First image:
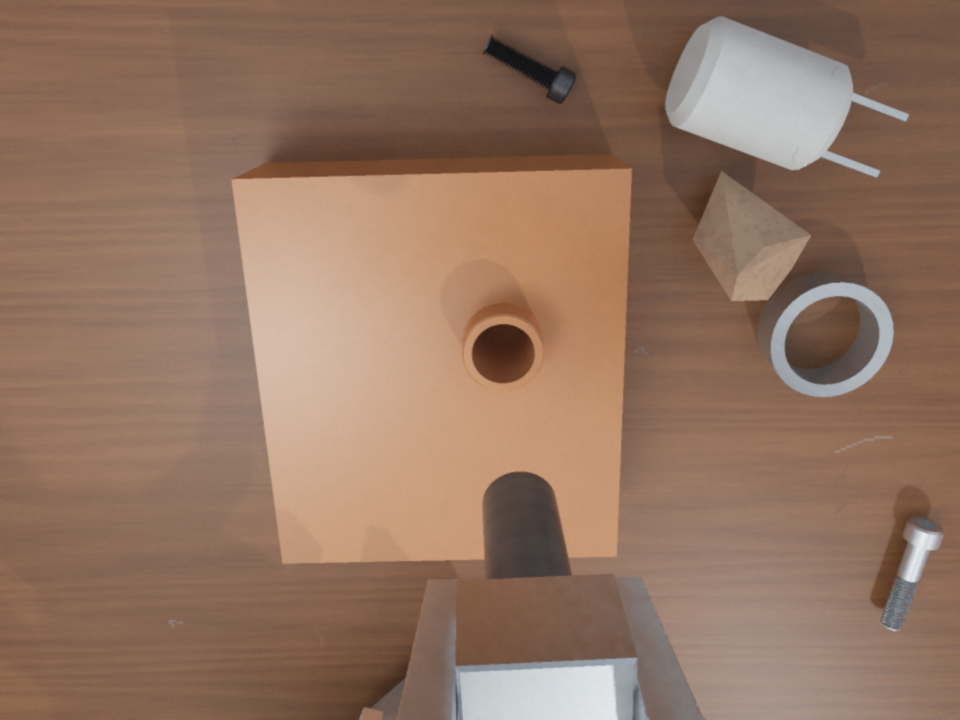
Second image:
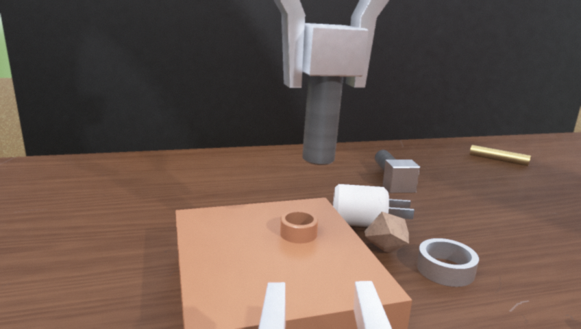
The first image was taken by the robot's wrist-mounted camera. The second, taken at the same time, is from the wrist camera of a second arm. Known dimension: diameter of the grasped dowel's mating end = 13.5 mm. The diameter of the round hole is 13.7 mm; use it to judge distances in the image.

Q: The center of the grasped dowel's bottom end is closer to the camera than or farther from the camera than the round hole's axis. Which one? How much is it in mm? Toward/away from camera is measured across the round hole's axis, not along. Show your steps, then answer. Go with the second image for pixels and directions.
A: The second image: leading end at [318, 160], round hole at [299, 218]
The first image: leading end at [518, 501], round hole at [503, 354]
Let g be the gap along the axis, d the offset away from the second image's camera, and s the offset to the right in the second image
s ≈ 6.9 mm
In the second image it looks 24.4 mm out along the axis: 0.89 g + 0.46 d - 0.01 s = 24.4
In the first image it looks 26.9 mm out along the axis: 0.35 g - 0.87 d + 0.35 s = 26.9
Solving: g = 34.8 mm, d = -14.1 mm
Answer: closer, 14.1 mm
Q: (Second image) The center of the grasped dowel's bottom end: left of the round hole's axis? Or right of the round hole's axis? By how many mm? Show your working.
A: Leading end at [318, 160], round hole at [299, 218]
Gap along the axis ≈ 34.8 mm
Pushed straight in, it lands at [313, 234]
Its miss has a component of 15.0 px right
Scale that way ≈ 2.18 px/mm
Offset = 15.0 / 2.18 = 6.9 mm
Answer: right, 6.9 mm
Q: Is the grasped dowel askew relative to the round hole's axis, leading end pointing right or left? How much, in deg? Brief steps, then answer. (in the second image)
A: Leading end at [318, 160]
50 mm back along its center line: [329, 35]
If it were straight, that would be at [326, 35]
The difference has a component of 3.3 px right
At about 2.66 px/mm, that's 3.3 / 2.66 = 1.2 mm
Its tail end leans asin(1.2 / 50) = 1° that way, so its leading end points left
Answer: left, 1°
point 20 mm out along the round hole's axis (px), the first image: [505, 390]
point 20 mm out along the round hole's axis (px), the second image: [301, 179]
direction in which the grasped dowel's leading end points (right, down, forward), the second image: [-0.06, 0.94, 0.35]
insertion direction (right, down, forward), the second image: [-0.04, 0.94, 0.34]
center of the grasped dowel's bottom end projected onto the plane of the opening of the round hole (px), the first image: [512, 420]
